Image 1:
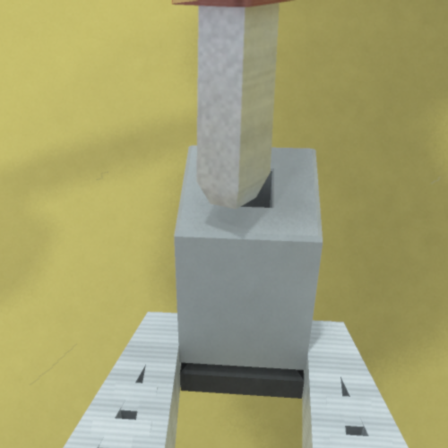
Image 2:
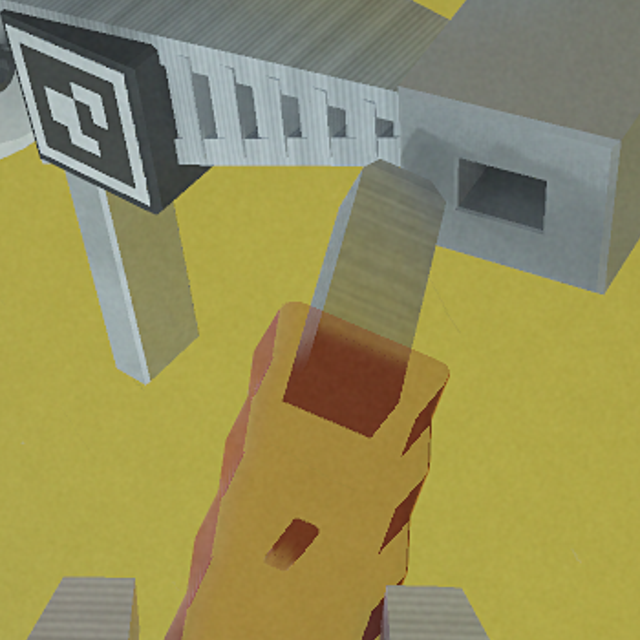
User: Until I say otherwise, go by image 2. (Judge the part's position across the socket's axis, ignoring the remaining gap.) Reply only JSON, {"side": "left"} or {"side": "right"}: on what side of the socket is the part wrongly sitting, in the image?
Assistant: {"side": "left"}
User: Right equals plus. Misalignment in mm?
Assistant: -6.0 mm
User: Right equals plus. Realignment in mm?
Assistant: 6.0 mm
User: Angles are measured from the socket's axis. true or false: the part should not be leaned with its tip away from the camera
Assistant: true
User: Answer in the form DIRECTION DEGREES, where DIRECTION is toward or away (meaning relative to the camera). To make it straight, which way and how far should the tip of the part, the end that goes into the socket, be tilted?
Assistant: toward 8
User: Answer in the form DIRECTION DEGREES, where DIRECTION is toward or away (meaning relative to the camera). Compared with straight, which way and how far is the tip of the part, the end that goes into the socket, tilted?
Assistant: away 8
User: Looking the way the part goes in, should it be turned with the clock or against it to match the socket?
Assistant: Against it
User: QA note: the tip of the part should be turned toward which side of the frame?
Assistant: Right
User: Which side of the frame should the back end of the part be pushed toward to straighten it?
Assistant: Left
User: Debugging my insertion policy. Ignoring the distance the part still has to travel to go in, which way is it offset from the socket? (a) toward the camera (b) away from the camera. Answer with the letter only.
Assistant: b
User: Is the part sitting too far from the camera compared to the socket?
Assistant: Yes
